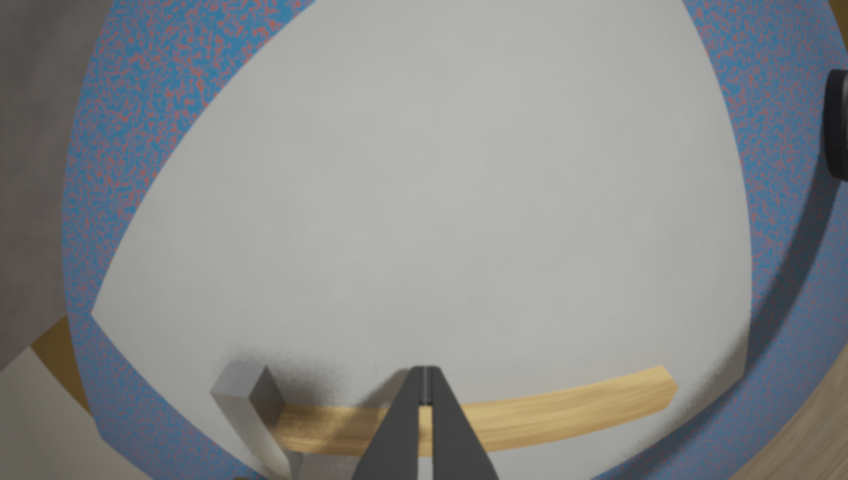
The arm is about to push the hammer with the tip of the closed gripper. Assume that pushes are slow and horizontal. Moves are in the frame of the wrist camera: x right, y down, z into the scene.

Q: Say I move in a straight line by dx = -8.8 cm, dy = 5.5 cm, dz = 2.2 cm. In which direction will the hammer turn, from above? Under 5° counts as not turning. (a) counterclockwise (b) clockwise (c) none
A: c

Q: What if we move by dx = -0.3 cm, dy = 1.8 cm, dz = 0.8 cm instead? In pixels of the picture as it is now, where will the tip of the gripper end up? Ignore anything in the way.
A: [419, 396]

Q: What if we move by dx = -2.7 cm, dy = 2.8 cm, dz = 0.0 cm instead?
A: [367, 421]
